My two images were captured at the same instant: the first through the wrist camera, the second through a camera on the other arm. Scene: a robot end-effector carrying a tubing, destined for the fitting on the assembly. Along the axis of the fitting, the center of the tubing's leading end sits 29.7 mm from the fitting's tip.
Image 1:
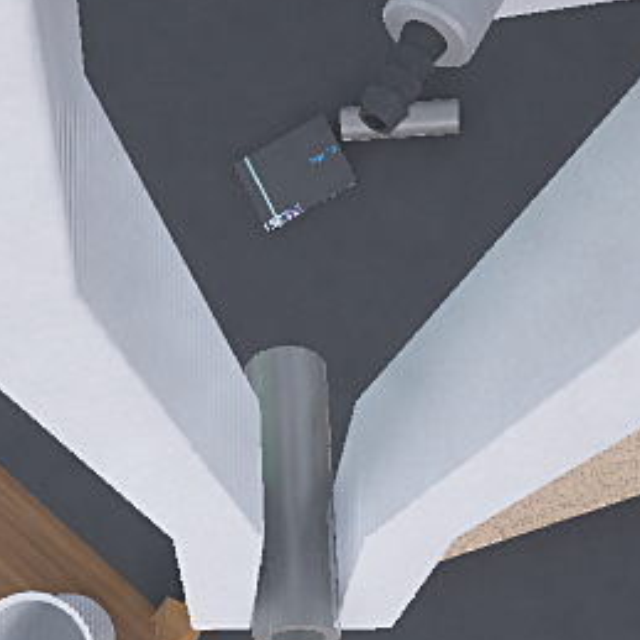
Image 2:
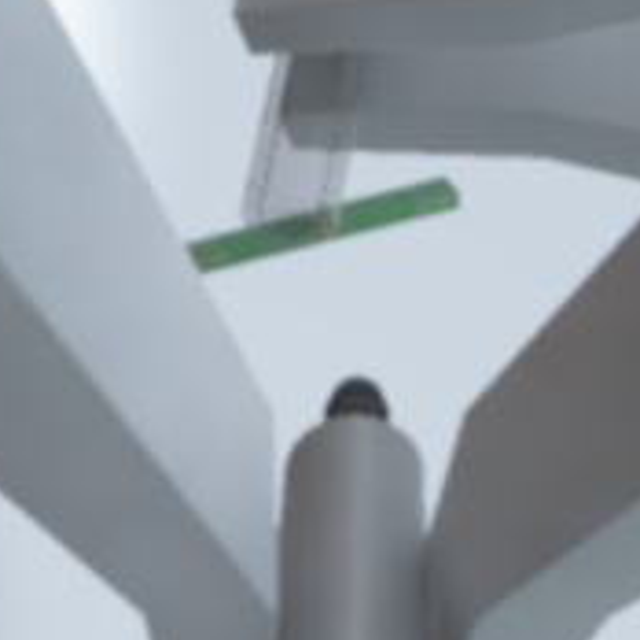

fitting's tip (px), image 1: [375, 122]
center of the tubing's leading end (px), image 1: [285, 365]
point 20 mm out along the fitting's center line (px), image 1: [293, 263]
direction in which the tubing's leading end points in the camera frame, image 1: [-0.01, -0.93, 0.37]
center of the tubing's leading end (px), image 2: [286, 223]
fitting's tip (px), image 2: [357, 398]
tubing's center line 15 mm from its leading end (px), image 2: [314, 98]
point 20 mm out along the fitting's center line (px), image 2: [361, 294]
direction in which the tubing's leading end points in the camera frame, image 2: [-0.21, 0.94, -0.28]
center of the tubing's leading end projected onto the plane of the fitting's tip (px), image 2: [270, 369]
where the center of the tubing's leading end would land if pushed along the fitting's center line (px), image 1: [402, 163]
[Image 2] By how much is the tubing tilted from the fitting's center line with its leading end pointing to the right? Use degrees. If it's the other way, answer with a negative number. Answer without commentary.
-7
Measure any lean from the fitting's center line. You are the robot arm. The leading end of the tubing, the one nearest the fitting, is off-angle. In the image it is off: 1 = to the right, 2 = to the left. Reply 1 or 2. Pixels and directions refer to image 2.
2
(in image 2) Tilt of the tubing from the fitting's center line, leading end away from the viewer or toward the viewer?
away
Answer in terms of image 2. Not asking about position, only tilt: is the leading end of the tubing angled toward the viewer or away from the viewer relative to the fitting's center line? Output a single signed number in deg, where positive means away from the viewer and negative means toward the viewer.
34
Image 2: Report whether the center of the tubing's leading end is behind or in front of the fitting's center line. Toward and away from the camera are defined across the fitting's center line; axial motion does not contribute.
in front
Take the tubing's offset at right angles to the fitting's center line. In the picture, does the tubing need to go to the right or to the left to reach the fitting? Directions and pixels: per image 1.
It needs to go to the left.
